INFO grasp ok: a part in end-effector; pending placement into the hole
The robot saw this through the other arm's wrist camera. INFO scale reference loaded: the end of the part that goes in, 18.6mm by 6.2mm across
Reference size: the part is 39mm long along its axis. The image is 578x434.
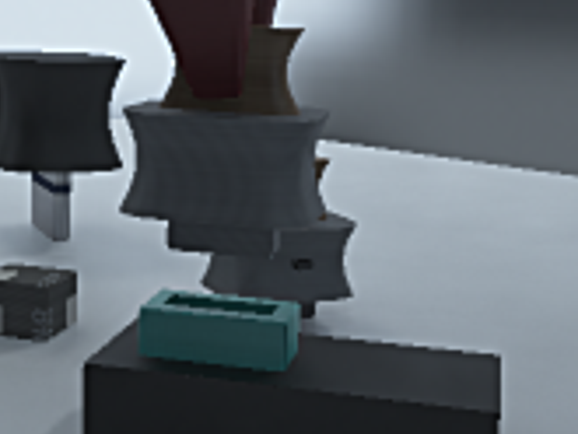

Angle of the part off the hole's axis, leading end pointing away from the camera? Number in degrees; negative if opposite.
0
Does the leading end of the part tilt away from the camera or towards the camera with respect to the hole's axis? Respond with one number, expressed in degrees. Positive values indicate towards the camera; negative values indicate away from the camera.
0
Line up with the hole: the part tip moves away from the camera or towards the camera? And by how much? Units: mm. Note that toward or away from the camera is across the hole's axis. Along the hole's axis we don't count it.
Unclear from this view: probably between 3.0 mm towards and 7.0 mm away. I'd look again from closer, or from another side.
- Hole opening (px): (220, 304)
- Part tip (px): (223, 251)
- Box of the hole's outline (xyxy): [161, 294, 279, 315]
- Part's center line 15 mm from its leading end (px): (226, 165)
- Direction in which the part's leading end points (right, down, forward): [-0.04, 0.99, 0.14]
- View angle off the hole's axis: 74°
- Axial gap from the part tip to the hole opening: 9.6 mm
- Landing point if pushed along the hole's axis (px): (220, 304)
